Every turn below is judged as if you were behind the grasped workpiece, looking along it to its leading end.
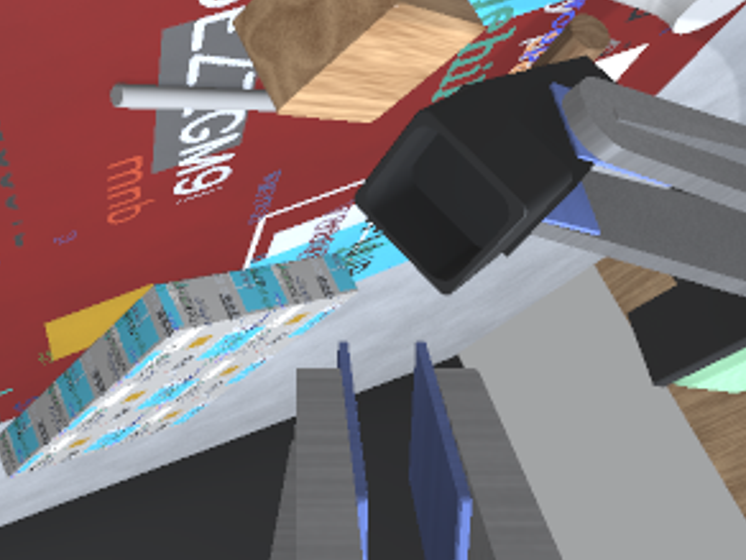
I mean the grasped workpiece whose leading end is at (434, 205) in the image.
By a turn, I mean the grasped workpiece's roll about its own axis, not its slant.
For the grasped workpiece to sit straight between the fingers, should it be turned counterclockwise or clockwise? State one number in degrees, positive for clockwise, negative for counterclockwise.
-8.6
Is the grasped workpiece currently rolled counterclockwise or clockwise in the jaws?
Clockwise
